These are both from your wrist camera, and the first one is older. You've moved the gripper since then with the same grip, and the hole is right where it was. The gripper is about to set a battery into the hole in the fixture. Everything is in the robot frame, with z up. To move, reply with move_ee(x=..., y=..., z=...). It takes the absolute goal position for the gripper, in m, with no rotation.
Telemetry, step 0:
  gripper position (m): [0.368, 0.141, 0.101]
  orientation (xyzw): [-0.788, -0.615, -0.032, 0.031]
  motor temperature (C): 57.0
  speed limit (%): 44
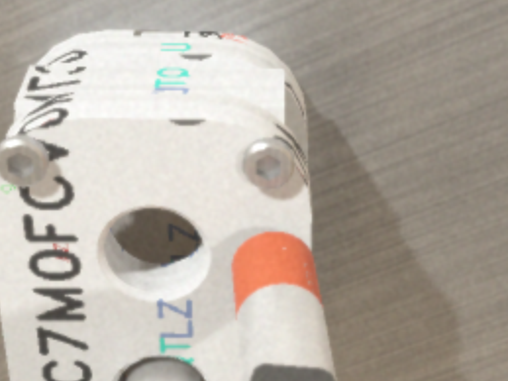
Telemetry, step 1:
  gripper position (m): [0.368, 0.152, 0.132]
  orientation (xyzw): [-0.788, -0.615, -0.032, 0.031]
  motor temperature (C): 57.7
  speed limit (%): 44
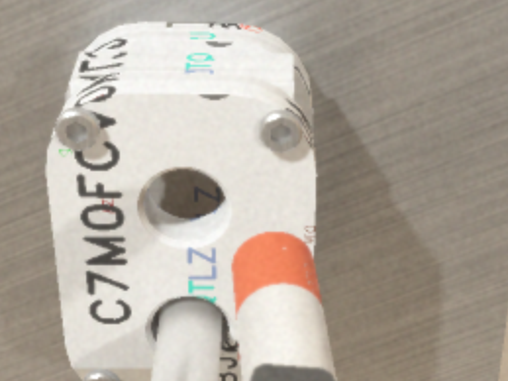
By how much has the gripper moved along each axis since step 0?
[0.000, 0.011, 0.031]

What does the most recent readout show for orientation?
[-0.788, -0.615, -0.032, 0.031]

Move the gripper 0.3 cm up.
move_ee(x=0.368, y=0.152, z=0.135)
